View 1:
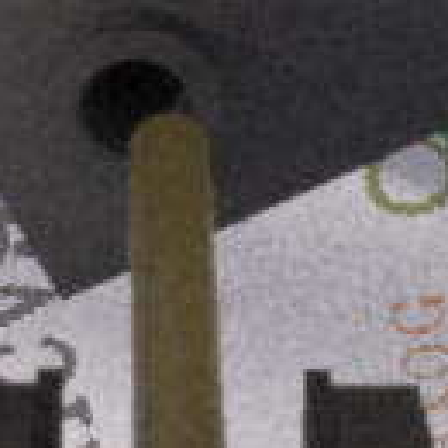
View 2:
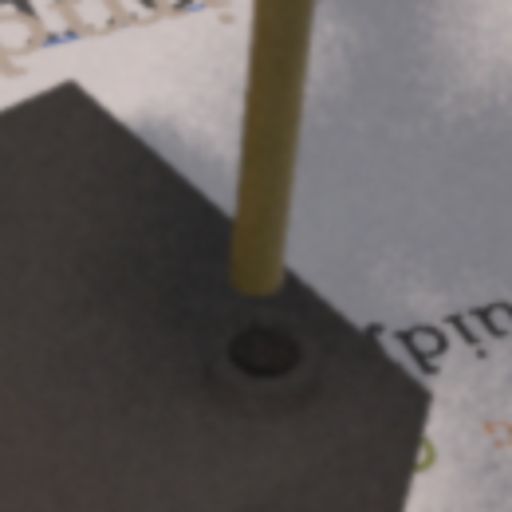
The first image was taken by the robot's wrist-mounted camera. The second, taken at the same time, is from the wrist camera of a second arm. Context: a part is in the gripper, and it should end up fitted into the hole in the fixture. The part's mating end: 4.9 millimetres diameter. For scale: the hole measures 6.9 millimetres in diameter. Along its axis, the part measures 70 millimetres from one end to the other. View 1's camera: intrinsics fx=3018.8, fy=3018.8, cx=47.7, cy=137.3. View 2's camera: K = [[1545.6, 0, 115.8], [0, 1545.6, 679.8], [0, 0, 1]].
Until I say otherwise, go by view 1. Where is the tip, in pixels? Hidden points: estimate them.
(168, 145)

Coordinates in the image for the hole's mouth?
(135, 111)

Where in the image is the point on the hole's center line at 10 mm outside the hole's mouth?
(136, 183)

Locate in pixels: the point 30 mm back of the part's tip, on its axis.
(177, 400)

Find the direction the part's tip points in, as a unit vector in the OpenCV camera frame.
[0.02, -0.45, 0.90]

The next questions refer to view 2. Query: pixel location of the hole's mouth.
(264, 349)

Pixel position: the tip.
(255, 281)

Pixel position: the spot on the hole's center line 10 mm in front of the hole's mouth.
(273, 268)

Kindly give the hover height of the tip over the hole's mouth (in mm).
7 mm

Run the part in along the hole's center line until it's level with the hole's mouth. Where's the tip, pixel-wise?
(250, 335)

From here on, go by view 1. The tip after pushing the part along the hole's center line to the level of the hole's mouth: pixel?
(167, 97)

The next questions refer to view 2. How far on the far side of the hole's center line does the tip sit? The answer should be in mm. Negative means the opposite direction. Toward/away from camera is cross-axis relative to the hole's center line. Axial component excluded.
2

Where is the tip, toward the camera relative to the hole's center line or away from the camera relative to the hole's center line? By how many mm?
away, 2 mm

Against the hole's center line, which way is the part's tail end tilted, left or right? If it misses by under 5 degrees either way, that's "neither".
neither

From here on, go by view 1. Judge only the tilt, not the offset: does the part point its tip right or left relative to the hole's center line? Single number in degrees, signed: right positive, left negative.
0
